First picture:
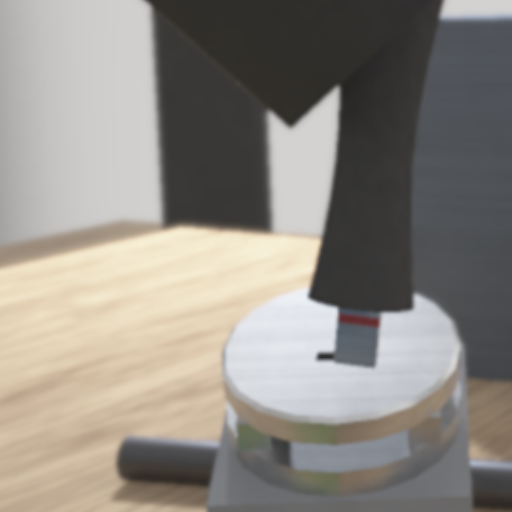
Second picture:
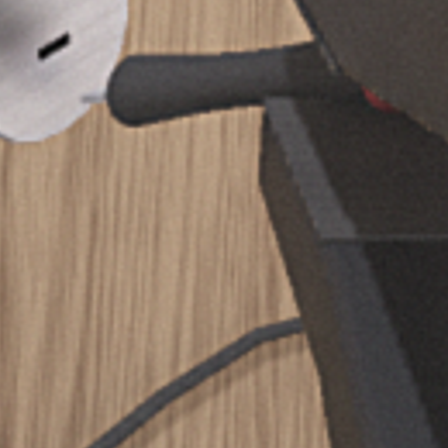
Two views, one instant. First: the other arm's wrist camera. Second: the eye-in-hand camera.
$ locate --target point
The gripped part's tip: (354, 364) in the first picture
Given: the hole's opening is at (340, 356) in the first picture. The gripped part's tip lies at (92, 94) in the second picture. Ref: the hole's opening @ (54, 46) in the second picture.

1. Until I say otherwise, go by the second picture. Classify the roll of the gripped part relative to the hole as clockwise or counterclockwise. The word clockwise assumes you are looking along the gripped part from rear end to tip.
clockwise

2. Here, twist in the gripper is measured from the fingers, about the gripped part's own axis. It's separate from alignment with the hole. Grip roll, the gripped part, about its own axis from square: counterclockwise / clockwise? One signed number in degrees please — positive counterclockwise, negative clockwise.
-1

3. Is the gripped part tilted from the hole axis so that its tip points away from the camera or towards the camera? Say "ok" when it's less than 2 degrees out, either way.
away

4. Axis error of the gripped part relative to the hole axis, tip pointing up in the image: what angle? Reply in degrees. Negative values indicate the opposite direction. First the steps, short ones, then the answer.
Tip at (92, 94)
20 mm back along its center line: (262, 77)
If it were straight, that would be at (260, 157)
The difference has a component of 75.8 px up in the image
At about 11.36 px/mm, that's 75.8 / 11.36 = 6.7 mm
Its rear end leans asin(6.7 / 20) = 20° that way, so its tip points down in the image
Answer: -20

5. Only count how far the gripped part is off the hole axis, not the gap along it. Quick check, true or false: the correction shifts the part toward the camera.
True

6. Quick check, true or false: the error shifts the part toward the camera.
False
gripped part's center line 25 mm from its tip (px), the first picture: (381, 83)
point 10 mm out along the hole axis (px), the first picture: (333, 263)
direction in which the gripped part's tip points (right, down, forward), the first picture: [-0.10, 0.99, 0.12]
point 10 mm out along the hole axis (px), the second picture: (133, 74)
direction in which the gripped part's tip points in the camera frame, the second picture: [-0.70, 0.10, 0.71]
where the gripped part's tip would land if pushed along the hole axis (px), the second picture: (72, 87)
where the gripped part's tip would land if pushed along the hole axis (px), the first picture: (356, 389)

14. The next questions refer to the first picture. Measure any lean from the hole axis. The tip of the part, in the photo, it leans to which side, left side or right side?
left
